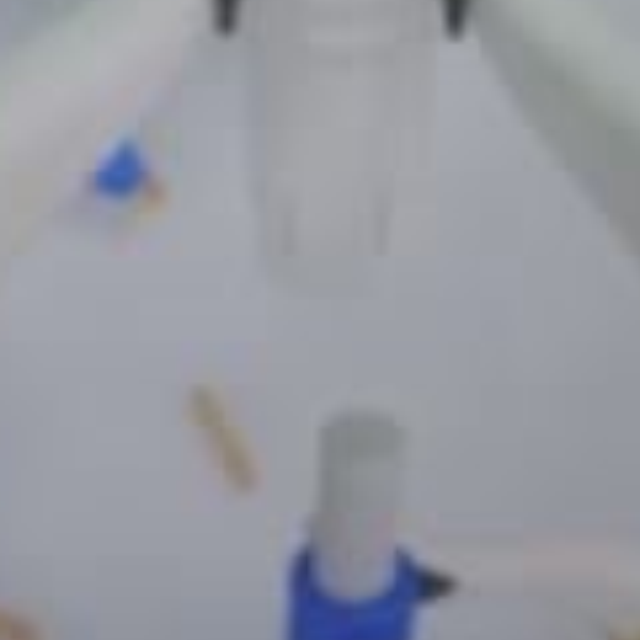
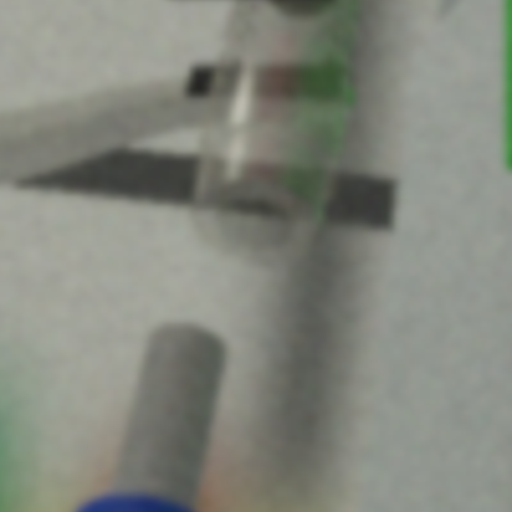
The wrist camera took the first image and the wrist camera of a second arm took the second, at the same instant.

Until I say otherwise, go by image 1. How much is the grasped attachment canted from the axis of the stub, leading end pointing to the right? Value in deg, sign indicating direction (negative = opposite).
0
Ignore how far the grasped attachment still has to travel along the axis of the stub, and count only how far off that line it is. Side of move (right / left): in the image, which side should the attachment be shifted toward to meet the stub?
Right
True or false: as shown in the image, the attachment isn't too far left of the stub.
False
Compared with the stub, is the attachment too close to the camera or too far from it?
Too far
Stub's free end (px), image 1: (362, 436)
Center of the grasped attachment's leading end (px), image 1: (333, 257)
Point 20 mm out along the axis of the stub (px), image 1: (370, 303)
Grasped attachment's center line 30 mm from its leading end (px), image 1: (340, 15)
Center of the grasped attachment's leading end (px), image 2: (255, 225)
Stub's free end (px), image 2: (187, 347)
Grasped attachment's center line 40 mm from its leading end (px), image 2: (291, 27)
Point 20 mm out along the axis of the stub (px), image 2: (214, 221)
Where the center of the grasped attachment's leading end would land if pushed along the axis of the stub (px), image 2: (227, 369)
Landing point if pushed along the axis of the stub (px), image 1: (327, 411)
